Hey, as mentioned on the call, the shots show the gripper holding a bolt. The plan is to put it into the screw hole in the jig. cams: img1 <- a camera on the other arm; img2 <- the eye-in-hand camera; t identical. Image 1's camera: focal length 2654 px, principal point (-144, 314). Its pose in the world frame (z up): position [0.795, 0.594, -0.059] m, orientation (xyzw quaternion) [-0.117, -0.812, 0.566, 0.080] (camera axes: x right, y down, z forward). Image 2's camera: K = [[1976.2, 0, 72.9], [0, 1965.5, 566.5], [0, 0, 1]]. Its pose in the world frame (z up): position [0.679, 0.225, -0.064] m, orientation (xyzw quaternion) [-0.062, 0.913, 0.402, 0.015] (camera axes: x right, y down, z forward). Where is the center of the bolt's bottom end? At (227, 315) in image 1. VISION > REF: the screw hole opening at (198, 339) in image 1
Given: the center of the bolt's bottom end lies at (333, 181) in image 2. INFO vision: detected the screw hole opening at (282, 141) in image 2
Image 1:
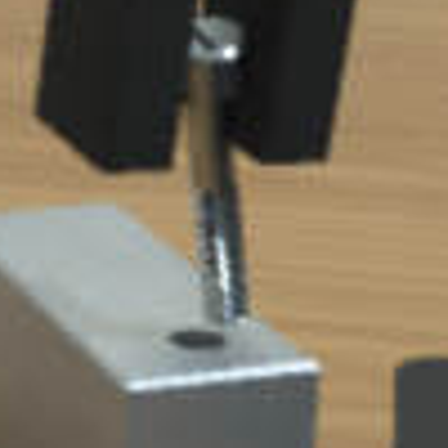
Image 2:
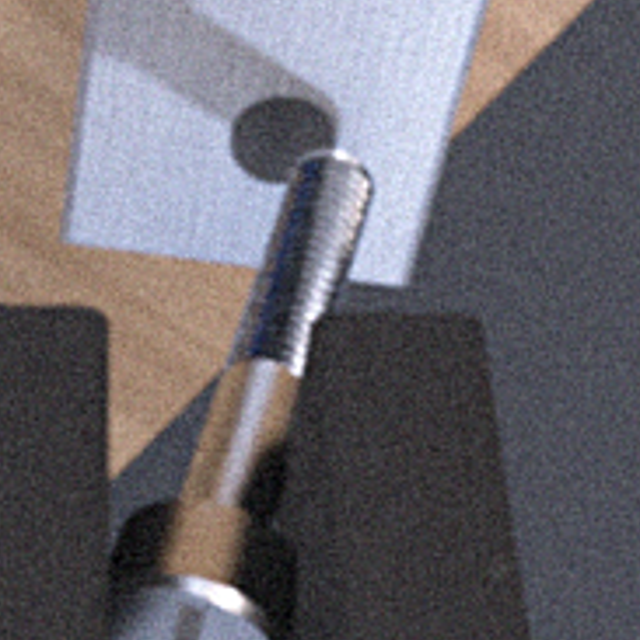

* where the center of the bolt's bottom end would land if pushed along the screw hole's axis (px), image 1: (226, 338)
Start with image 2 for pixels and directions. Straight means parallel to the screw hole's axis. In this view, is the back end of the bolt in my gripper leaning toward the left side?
Yes
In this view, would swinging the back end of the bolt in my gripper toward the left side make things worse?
Yes
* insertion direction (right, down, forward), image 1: [0.00, 0.94, 0.35]
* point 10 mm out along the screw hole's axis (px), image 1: (201, 265)
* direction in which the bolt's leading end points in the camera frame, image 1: [0.15, 0.84, 0.52]
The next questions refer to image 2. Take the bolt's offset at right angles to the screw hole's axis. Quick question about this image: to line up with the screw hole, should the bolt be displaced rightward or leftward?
It should be displaced leftward.
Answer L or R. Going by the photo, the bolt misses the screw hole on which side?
R
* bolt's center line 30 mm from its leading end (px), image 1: (206, 106)
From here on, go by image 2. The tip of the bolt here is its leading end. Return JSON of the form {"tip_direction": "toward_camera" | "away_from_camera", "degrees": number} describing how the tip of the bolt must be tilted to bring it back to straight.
{"tip_direction": "away_from_camera", "degrees": 6}
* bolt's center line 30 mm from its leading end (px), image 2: (224, 517)
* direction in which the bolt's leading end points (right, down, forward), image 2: [0.29, -0.78, 0.55]
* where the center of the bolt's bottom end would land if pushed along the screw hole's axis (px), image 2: (332, 154)
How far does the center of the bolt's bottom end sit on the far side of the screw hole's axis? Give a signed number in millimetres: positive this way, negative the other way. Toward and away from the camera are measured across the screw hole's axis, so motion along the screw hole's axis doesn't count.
1.3
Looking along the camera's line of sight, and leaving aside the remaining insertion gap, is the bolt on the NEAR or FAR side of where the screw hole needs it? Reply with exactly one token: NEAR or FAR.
FAR
